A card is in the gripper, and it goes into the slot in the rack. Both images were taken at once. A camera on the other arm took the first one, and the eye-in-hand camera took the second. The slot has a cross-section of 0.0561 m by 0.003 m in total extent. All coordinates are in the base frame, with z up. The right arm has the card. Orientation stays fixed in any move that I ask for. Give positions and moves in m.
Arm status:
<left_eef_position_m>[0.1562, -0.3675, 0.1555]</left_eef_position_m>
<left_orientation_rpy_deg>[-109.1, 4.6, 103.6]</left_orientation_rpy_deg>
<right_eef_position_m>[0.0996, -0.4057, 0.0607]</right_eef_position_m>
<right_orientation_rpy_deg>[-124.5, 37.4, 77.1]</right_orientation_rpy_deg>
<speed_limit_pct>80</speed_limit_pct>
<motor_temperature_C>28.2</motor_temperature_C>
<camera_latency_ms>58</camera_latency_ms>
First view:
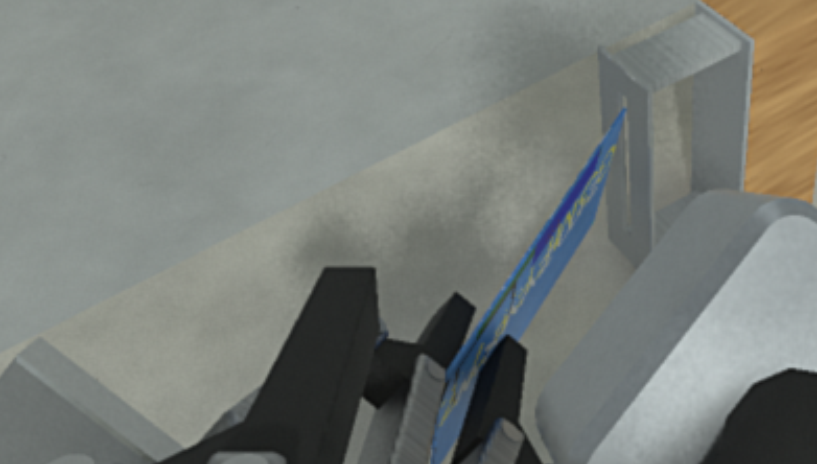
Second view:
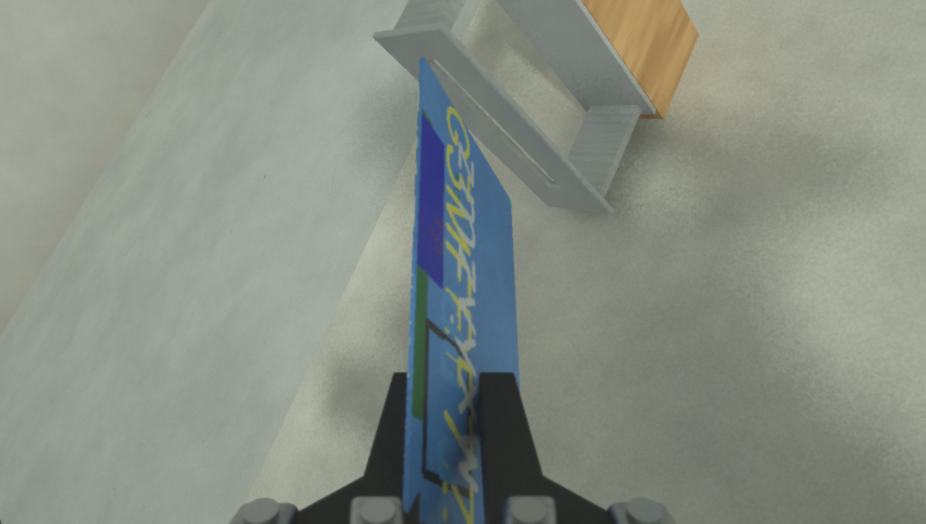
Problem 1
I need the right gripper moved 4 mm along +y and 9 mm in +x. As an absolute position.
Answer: [0.1086, -0.4017, 0.0607]
